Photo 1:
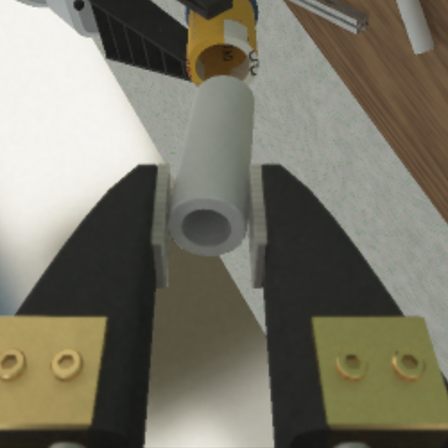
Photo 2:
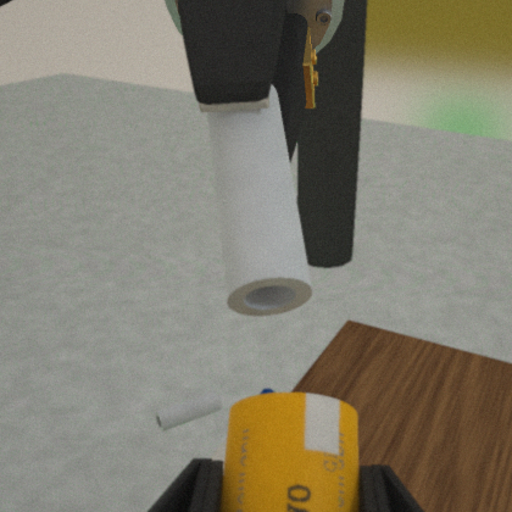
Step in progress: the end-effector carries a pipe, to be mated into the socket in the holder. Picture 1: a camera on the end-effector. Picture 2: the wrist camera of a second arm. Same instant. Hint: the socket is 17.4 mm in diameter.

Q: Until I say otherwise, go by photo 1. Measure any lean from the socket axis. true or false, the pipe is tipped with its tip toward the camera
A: false
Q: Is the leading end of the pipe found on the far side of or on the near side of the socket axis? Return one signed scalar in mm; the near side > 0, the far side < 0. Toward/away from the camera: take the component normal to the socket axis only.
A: 6
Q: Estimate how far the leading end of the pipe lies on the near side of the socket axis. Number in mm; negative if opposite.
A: 6
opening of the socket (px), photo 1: (222, 66)
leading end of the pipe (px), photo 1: (224, 102)
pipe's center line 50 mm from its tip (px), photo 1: (207, 220)
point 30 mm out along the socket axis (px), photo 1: (223, 131)
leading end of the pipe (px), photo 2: (270, 297)
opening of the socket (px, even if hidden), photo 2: (293, 415)
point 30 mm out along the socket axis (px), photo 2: (299, 273)
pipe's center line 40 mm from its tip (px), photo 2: (247, 140)
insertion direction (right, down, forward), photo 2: [-0.02, 0.85, -0.52]
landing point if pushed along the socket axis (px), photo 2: (261, 415)
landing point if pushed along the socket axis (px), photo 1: (223, 51)
